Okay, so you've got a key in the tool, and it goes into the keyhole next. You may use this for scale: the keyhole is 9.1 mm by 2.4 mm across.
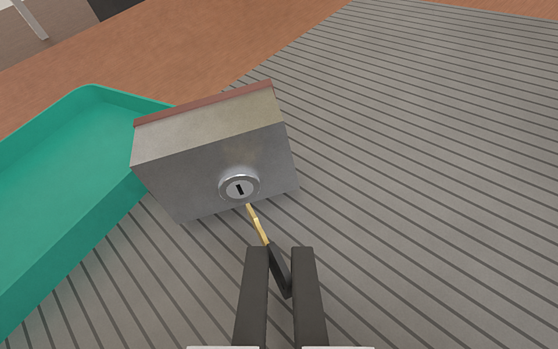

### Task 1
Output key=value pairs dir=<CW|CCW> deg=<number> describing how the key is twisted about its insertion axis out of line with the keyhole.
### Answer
dir=CW deg=12
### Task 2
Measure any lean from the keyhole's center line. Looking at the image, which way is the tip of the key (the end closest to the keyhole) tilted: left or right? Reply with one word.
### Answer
left
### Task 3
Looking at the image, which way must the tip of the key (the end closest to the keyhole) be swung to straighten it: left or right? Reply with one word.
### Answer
right
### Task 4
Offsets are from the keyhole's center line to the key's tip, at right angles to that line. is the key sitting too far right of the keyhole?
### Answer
yes
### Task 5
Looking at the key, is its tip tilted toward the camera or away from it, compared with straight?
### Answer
toward
